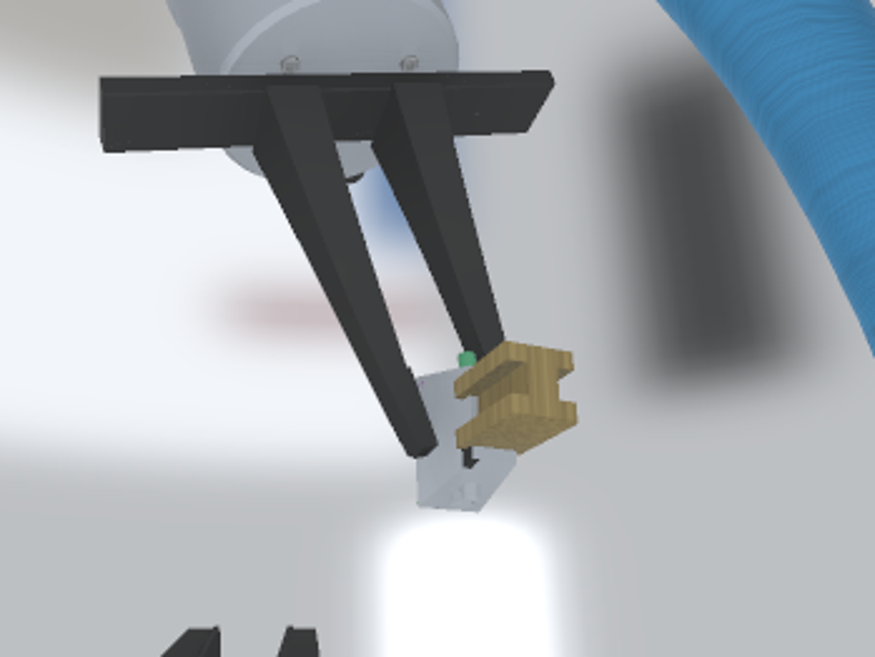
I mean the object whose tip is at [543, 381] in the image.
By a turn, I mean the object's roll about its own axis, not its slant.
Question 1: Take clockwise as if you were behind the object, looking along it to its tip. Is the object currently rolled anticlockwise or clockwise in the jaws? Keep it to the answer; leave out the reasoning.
anticlockwise
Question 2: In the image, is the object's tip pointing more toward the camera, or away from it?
toward
